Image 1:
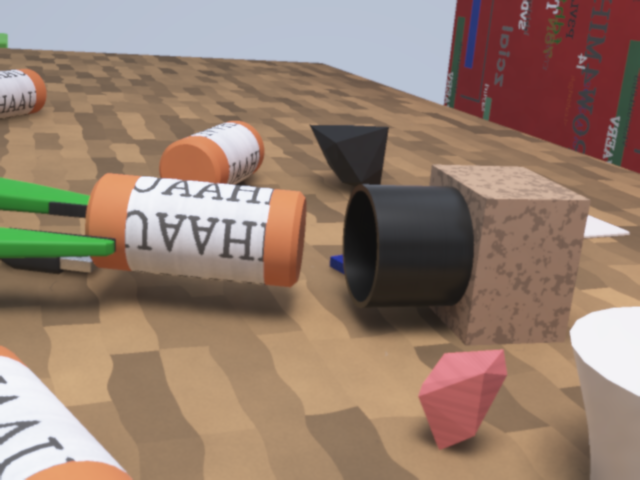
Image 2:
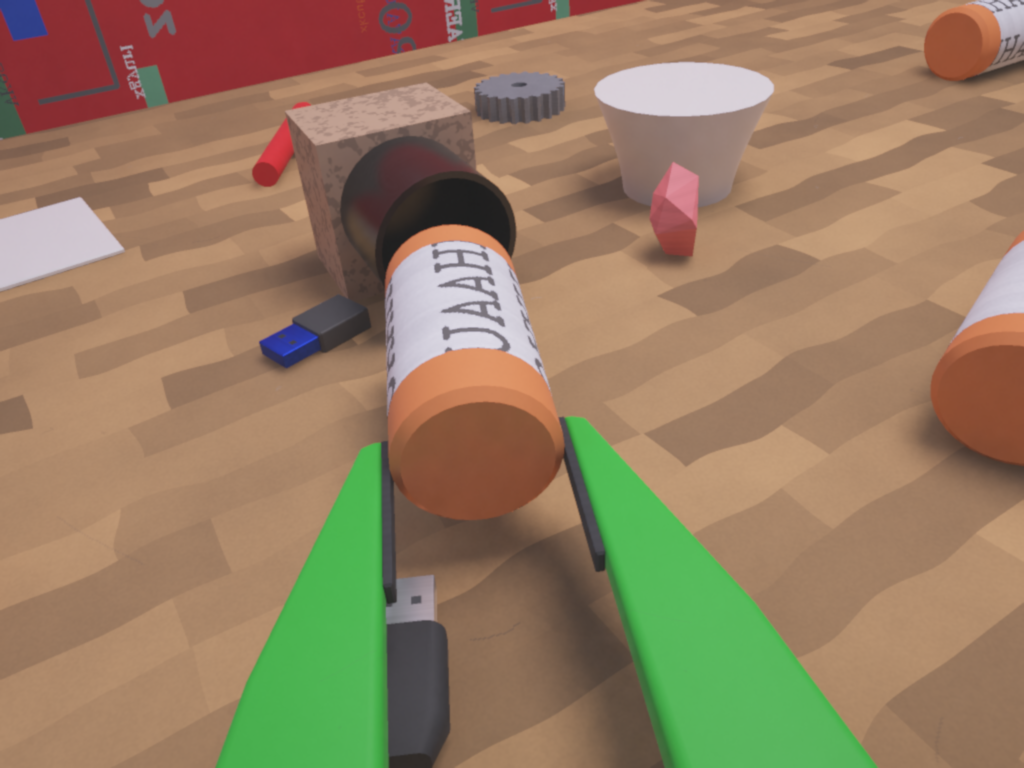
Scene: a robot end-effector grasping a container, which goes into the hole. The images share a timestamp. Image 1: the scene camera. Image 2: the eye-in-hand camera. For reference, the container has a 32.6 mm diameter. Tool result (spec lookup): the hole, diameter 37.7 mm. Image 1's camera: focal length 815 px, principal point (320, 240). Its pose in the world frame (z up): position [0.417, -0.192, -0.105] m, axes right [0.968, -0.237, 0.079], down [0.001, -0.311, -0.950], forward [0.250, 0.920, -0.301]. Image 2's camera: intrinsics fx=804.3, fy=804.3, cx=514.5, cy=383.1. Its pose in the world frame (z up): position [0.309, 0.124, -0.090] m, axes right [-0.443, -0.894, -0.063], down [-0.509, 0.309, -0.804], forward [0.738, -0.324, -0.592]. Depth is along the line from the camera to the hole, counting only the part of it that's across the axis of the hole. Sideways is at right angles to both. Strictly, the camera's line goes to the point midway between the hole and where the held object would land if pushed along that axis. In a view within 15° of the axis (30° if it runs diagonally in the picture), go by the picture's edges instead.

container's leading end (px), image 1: (301, 240)
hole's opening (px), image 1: (359, 246)
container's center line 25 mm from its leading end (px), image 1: (228, 232)
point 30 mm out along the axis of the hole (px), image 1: (271, 246)
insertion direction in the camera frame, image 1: [0.97, 0.00, 0.25]
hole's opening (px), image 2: (448, 245)
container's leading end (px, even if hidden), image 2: (450, 281)
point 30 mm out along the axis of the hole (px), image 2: (495, 292)
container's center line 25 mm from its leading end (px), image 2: (458, 333)
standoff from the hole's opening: 18.5 mm
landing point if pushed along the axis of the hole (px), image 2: (424, 253)
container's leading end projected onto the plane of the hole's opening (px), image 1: (353, 240)

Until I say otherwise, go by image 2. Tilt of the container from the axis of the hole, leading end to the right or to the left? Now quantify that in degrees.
15 deg right

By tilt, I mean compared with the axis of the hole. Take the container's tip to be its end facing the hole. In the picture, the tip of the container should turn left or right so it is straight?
left

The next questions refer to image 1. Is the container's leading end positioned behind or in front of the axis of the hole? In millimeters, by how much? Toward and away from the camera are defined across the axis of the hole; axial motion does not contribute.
6.8 mm behind

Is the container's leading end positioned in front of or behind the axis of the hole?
behind
